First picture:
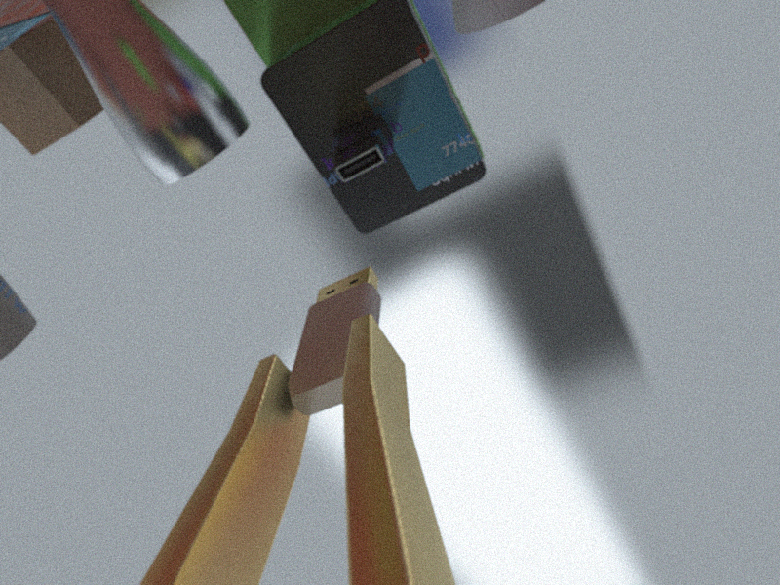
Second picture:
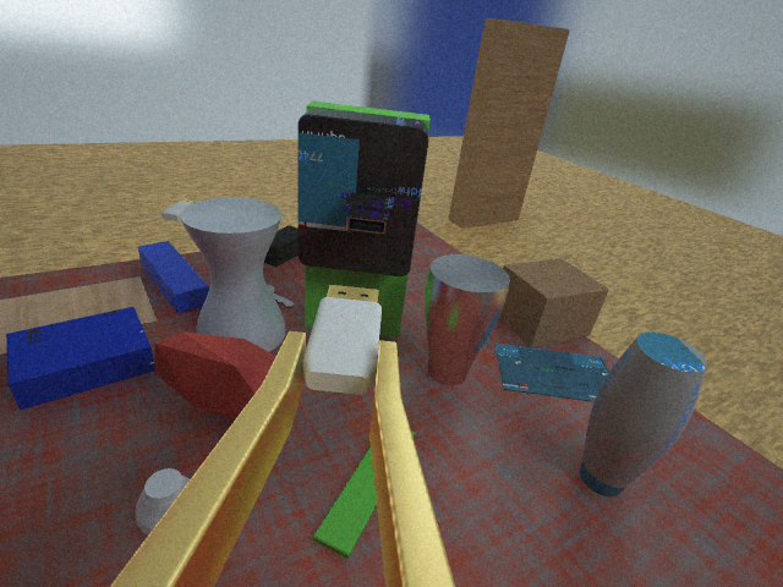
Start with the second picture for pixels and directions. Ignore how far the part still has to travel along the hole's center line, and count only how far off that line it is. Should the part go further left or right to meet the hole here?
left

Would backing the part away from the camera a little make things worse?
No

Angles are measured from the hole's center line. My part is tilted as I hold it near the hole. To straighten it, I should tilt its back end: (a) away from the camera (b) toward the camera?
b

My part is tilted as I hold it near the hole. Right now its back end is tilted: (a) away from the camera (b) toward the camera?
a
